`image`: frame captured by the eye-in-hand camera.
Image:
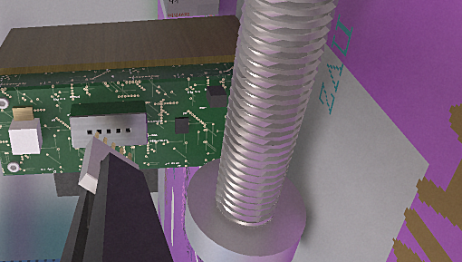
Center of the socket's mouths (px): (108, 131)
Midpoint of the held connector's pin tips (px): (113, 143)
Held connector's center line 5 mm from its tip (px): (112, 150)
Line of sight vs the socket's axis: 33°
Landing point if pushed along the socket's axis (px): (113, 136)
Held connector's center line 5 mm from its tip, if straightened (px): (113, 152)
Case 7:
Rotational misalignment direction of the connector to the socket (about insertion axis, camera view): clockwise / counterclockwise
clockwise
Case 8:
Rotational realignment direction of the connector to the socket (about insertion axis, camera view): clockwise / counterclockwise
counterclockwise
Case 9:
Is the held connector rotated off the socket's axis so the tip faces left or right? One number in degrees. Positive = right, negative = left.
3
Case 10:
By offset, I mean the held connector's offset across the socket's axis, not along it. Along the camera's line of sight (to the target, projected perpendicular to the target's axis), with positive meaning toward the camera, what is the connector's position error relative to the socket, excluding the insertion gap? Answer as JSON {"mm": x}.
{"mm": -2.2}
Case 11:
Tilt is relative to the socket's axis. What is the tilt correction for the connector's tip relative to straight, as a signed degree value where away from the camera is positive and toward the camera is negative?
-7°
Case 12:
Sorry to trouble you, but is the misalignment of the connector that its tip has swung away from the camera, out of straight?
Yes
